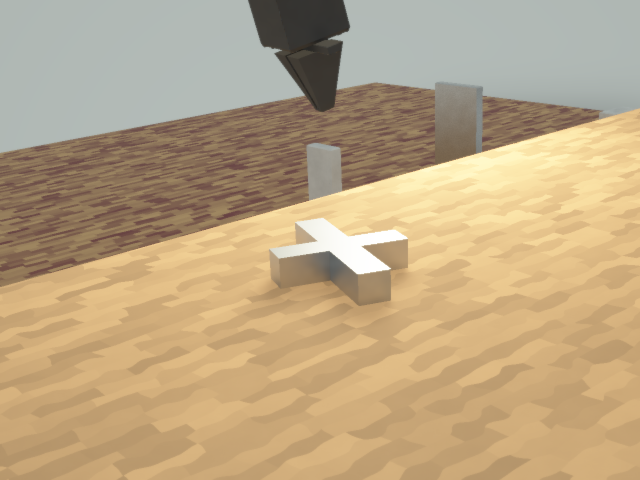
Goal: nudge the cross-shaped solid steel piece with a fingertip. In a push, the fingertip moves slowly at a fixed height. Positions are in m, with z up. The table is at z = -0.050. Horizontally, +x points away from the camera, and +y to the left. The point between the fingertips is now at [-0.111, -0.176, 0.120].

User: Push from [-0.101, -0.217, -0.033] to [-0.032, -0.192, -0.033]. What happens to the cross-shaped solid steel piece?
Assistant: It slides along with almost no turn.
